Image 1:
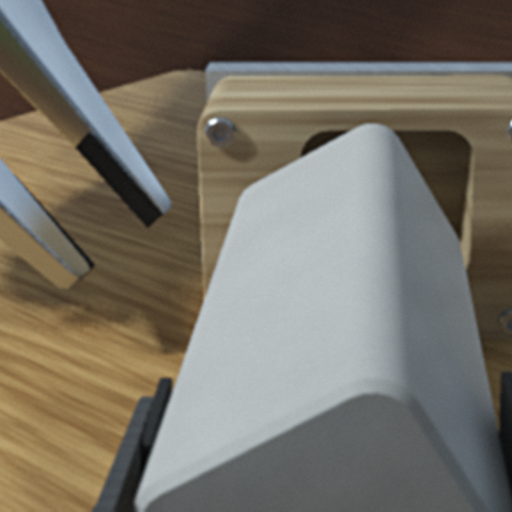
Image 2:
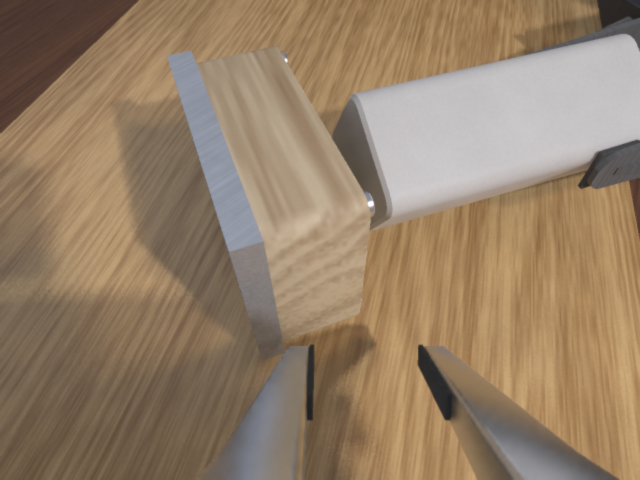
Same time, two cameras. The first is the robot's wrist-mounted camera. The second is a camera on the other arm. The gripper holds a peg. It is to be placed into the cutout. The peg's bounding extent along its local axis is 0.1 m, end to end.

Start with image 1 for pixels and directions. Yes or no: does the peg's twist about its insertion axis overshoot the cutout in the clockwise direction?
No
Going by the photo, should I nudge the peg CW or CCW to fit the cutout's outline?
Nudge it 30° CW.
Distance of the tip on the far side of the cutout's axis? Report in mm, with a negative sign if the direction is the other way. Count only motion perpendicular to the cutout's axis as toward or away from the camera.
-2.1
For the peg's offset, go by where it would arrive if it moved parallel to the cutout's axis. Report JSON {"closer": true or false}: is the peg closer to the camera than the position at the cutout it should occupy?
{"closer": true}
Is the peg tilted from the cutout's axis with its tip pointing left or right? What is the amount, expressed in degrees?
2° right
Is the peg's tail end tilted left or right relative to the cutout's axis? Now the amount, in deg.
2° left
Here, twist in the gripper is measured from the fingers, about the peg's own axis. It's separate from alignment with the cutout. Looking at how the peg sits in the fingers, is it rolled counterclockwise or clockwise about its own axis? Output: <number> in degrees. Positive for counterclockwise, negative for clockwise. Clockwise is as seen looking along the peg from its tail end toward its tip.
+30
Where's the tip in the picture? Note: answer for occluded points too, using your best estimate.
[350, 227]
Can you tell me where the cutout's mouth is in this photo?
[386, 211]
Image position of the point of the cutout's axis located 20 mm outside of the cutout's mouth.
[391, 248]
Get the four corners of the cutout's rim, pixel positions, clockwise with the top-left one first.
[300, 130], [474, 129], [469, 288], [301, 290]
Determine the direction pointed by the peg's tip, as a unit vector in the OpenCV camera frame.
[-0.01, -0.25, 0.97]
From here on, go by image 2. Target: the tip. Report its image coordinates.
[356, 170]
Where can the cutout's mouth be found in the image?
[313, 165]
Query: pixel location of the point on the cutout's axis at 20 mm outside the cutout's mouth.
[367, 150]
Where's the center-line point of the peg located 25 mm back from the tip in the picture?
[424, 152]
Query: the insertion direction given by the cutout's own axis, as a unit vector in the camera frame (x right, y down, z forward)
[-0.94, 0.29, -0.20]
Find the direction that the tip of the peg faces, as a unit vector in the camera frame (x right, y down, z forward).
[-0.95, 0.27, -0.18]
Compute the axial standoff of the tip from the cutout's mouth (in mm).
12.1
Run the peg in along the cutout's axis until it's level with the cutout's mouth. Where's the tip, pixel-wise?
[322, 179]
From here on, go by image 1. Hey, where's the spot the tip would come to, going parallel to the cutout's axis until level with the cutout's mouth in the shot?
[349, 206]
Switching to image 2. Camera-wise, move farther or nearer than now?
Farther
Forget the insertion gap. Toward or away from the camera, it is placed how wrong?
Too much toward the camera
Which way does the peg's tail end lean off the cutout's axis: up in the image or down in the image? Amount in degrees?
1° down
